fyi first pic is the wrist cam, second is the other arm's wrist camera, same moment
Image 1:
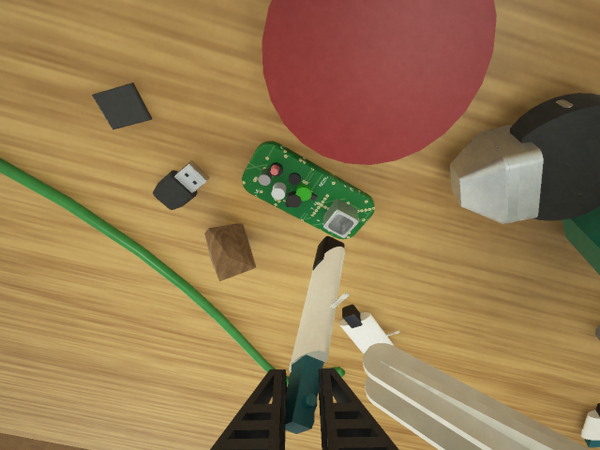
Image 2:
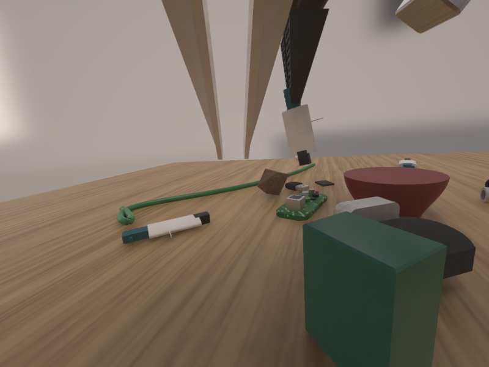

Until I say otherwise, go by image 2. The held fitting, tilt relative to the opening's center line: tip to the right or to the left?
right
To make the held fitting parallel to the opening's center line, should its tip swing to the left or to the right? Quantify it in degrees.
left, 10°
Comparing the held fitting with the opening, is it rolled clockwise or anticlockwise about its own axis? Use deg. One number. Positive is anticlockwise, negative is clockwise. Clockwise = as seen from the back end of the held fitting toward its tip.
5
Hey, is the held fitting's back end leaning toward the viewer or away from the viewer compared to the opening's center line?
away
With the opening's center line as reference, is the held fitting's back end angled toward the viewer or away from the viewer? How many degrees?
away, 7°
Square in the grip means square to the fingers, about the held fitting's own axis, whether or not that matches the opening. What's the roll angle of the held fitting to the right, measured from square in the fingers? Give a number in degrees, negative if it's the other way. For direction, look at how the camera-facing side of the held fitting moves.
-25
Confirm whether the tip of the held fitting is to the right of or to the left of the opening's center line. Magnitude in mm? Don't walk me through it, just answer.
right, 9.2 mm
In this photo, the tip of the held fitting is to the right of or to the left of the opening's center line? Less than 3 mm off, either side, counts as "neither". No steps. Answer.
right
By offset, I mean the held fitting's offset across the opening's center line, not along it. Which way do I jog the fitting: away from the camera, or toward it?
toward
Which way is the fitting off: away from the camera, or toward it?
away
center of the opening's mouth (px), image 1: (340, 224)
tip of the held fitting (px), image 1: (331, 245)
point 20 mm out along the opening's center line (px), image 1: (341, 251)
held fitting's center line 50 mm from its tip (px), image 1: (306, 365)
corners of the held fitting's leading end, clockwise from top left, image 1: (326, 234), (345, 243), (335, 254), (317, 246)
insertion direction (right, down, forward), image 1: [0.08, -0.59, 0.80]
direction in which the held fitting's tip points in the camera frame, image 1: [0.21, -0.70, 0.68]
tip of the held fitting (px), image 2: (305, 164)
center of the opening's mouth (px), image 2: (295, 197)
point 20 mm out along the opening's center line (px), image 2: (295, 175)
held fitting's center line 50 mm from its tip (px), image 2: (294, 108)
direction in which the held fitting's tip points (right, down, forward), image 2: [0.21, 0.98, 0.06]
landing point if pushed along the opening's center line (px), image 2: (306, 194)
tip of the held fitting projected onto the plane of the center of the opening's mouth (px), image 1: (331, 207)
